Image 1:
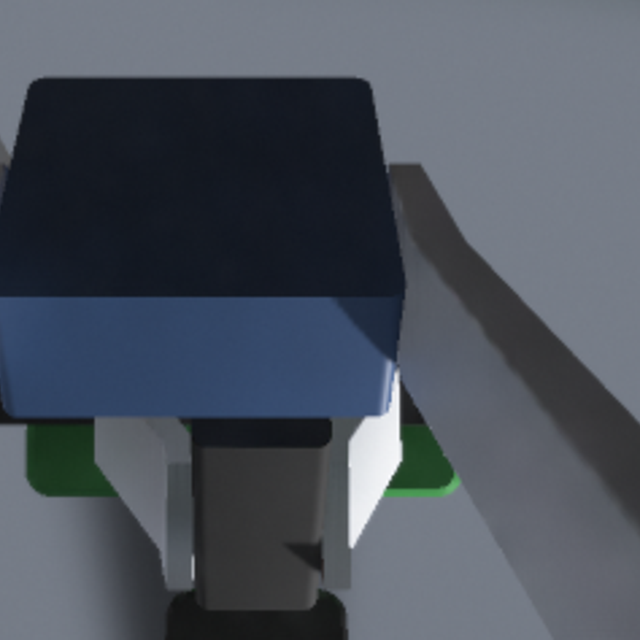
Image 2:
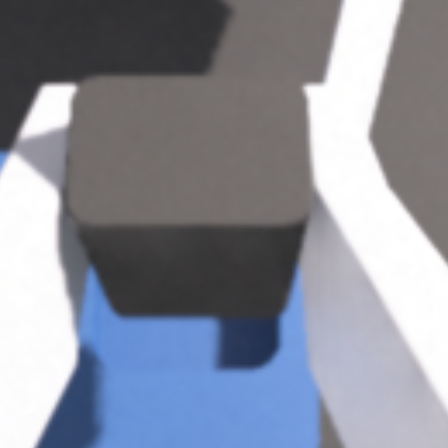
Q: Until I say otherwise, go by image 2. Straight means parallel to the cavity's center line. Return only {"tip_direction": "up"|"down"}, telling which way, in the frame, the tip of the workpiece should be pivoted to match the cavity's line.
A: {"tip_direction": "down"}
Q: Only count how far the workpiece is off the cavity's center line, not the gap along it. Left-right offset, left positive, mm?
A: -1.9 mm
